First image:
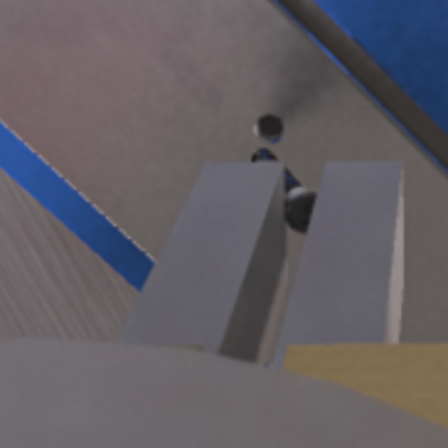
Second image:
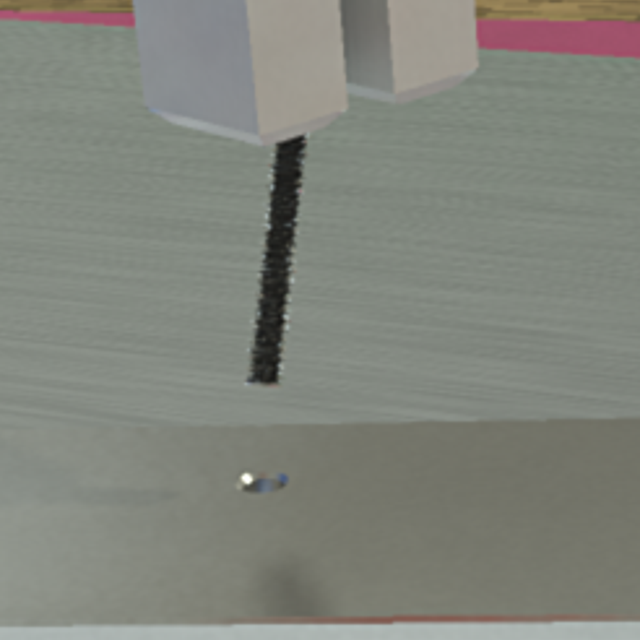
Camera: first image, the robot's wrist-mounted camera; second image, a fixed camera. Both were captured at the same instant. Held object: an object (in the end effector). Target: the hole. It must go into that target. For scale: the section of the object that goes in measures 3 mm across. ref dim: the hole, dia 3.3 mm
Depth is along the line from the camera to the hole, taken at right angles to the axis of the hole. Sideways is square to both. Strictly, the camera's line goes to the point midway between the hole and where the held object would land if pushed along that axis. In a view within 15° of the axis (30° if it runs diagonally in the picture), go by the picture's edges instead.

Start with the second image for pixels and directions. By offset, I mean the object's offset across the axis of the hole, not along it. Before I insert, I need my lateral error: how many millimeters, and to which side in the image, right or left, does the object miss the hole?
0.7 mm, right

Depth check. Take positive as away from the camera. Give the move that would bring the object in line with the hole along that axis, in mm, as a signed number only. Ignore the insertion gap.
+0.8

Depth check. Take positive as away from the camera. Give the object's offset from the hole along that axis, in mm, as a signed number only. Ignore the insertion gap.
-0.8

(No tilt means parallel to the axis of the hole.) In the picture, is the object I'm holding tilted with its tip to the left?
Yes

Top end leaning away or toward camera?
away

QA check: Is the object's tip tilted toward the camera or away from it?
The tip is tilted 17° toward the camera.

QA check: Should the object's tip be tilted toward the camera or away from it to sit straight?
The tip should be tilted 17° away from the camera.
